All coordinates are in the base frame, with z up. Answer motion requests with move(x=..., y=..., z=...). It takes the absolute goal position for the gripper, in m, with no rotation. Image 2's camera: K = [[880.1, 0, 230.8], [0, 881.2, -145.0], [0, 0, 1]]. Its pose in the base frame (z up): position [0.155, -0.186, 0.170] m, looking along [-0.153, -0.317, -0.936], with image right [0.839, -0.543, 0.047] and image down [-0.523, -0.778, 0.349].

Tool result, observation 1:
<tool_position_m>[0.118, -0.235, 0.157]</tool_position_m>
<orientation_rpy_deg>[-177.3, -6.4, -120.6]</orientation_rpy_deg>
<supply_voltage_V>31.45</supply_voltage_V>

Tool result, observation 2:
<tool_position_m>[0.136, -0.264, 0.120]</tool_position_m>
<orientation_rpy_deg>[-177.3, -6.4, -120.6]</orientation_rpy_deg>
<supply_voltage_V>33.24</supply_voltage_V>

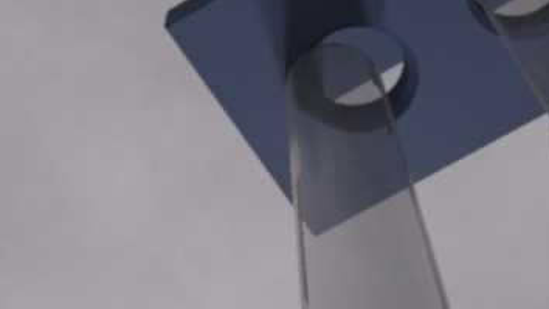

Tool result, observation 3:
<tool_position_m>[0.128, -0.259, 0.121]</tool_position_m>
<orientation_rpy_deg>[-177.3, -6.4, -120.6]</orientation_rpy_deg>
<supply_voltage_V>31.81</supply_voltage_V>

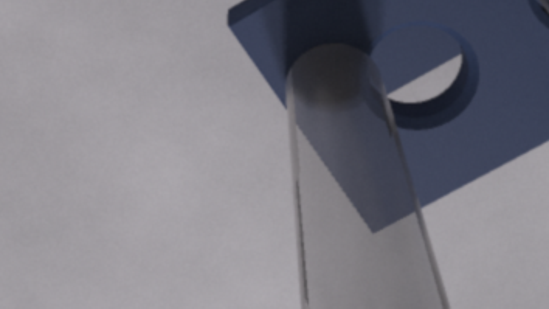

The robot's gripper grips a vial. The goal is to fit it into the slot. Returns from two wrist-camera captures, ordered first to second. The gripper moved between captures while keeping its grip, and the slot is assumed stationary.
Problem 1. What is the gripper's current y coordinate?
-0.259 m
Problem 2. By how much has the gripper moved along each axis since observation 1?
[0.010, -0.024, -0.036]
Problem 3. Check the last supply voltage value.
31.81 V
